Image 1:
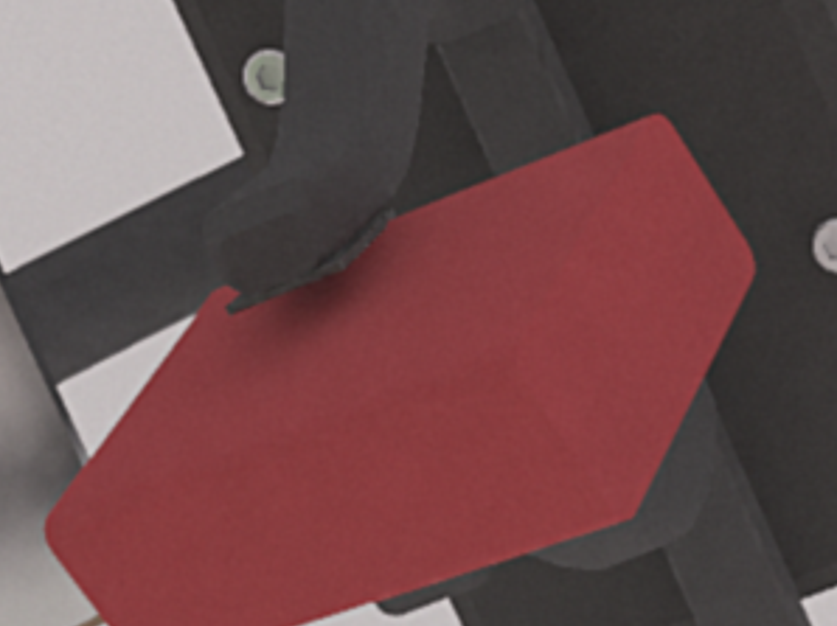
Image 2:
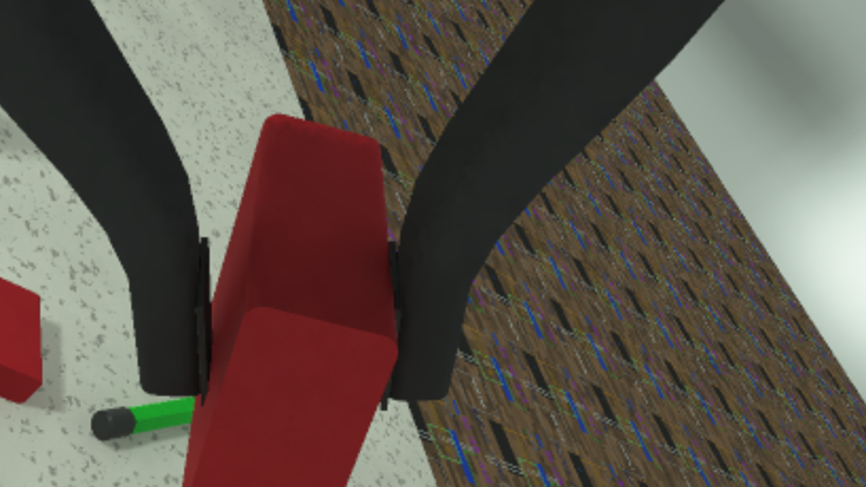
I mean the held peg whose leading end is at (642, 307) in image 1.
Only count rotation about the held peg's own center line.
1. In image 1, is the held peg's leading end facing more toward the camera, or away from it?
toward

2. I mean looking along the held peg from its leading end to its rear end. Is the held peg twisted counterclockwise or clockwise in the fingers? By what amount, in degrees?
14° counterclockwise

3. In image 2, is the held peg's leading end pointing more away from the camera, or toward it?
away
